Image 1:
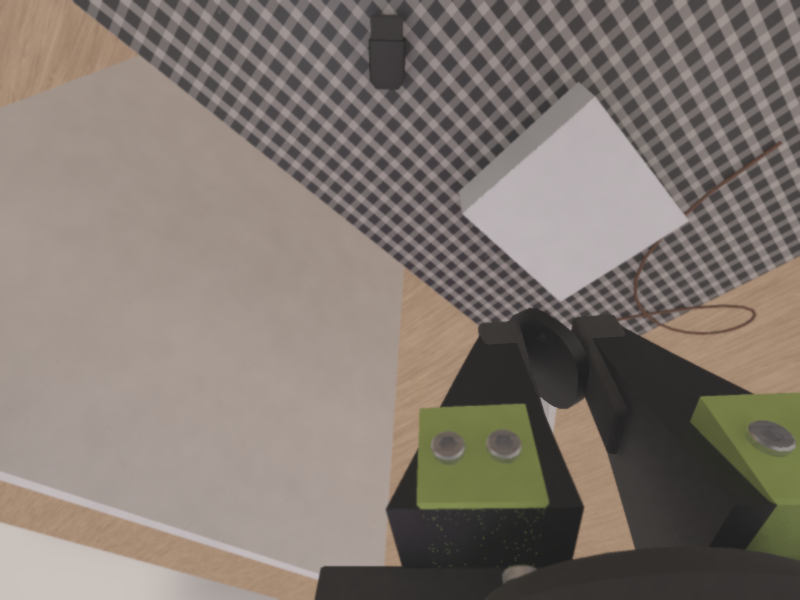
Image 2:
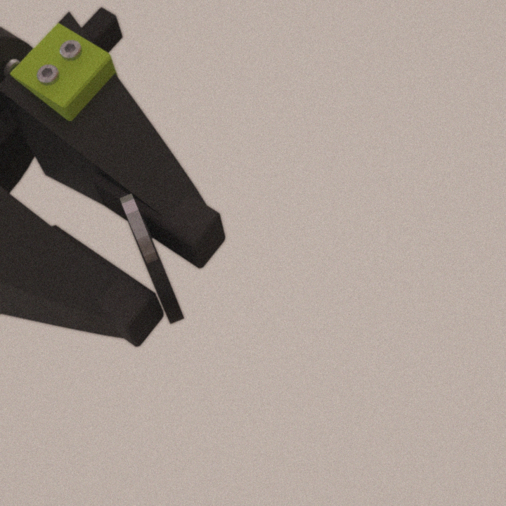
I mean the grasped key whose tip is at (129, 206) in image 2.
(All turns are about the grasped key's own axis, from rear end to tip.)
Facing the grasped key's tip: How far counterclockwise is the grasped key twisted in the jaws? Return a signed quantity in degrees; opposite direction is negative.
-31
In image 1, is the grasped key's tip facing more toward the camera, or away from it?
Away
